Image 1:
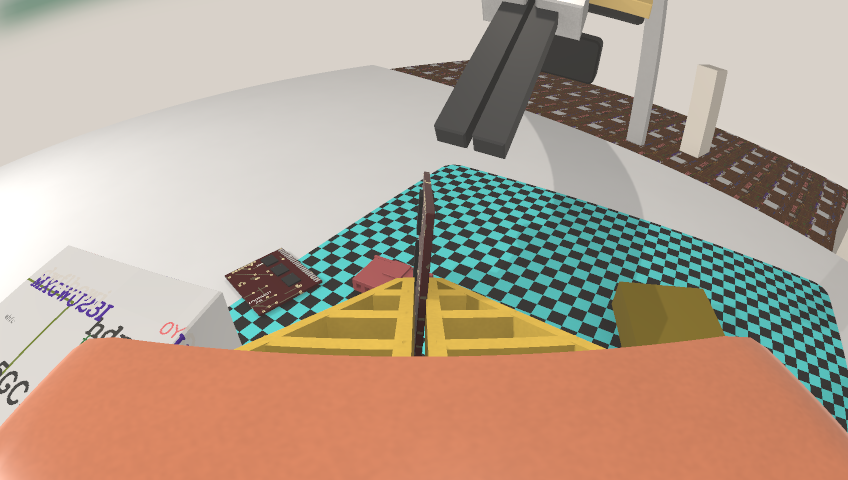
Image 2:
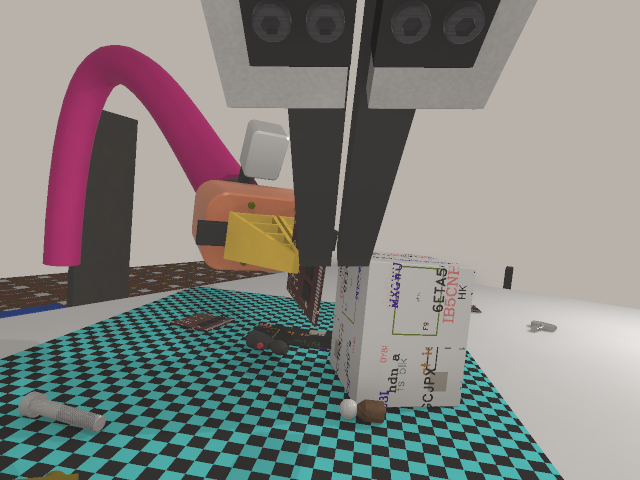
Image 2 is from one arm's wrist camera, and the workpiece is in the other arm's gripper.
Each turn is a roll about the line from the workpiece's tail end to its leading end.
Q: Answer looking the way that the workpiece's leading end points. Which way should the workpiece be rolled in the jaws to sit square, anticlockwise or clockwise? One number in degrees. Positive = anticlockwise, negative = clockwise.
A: +4.5

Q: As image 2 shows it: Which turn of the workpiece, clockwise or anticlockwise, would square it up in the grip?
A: clockwise

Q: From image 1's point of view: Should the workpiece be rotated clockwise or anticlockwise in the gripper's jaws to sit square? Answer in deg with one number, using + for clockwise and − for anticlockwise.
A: -4.5

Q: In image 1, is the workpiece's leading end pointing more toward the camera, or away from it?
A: away

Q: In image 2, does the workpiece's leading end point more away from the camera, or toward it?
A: toward
